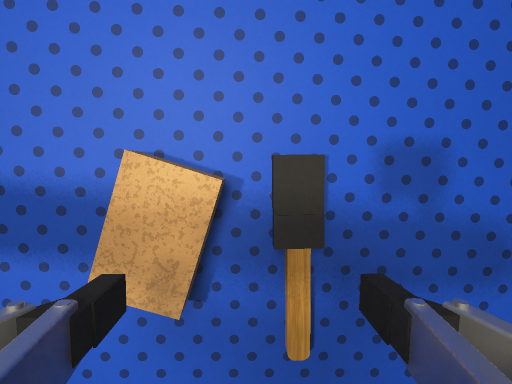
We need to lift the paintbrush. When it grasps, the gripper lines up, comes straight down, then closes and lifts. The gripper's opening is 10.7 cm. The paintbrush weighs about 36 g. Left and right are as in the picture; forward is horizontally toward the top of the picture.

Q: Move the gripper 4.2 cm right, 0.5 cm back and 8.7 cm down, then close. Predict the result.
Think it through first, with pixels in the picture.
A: Open fingertips: (230, 245) and (366, 245)
Their height above the table: 0.6 cm
Way in: clear.
The fingers overlap it by 0.7 cm from their tips.
Width at the pads: 3.7 cm
Once gripped, the pads press on it head-on.
Weight: about 36 g
Center of mass: (297, 243), 0.1 cm horizontally from the middle of where it's gripped
The pads can hold that.
Answer: It's held firmly, and lifts cleanly.
